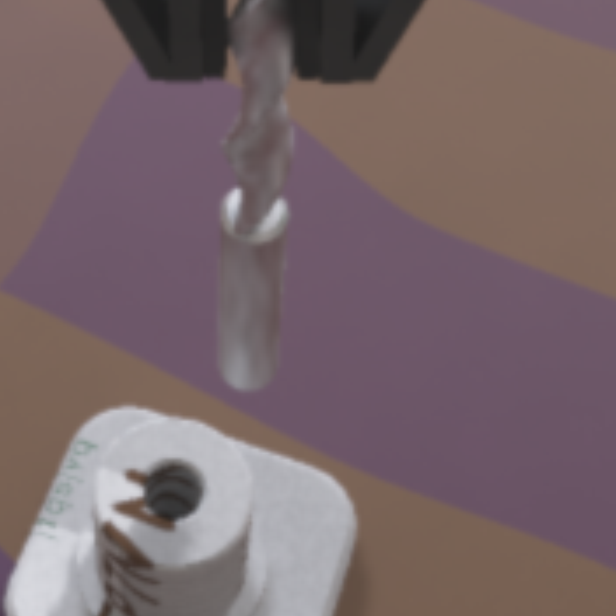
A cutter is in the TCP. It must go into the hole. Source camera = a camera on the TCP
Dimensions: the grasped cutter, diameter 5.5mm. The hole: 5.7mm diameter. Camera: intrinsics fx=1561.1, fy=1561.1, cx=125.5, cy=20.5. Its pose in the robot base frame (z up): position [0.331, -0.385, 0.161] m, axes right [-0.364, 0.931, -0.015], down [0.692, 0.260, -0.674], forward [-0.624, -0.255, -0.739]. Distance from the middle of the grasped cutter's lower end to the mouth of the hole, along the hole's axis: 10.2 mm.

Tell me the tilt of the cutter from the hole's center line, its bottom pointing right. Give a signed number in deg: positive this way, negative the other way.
+1
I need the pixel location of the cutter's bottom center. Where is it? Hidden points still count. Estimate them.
[247, 366]
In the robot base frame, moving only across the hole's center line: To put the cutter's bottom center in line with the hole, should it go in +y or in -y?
-y
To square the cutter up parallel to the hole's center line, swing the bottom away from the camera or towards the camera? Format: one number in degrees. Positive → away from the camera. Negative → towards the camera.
-3
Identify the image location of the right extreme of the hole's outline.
[202, 492]
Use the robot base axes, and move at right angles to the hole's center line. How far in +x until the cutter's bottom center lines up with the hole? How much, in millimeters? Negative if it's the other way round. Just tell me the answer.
+9.4
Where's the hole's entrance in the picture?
[172, 490]
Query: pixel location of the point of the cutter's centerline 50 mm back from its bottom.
[261, 24]
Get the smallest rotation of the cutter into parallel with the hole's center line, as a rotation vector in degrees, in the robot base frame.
[0, -3, 0]
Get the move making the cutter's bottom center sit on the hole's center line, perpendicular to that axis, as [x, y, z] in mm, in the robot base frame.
[9.4, -3.9, 0.0]
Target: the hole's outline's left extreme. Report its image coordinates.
[142, 488]
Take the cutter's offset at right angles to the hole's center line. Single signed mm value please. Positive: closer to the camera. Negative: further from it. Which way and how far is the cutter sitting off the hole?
-7.9
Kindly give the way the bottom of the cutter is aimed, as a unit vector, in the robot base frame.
[-0.05, 0.01, -1.00]
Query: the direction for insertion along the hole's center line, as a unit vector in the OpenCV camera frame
[0.01, 0.67, 0.74]
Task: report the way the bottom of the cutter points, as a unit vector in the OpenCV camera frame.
[0.04, 0.64, 0.77]
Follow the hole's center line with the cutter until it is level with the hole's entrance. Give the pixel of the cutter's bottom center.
[243, 419]
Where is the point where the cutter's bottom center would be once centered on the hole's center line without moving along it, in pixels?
[173, 439]
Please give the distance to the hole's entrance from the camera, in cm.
15.5 cm
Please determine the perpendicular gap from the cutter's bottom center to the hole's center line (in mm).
10.2 mm
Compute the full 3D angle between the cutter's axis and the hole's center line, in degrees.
3°
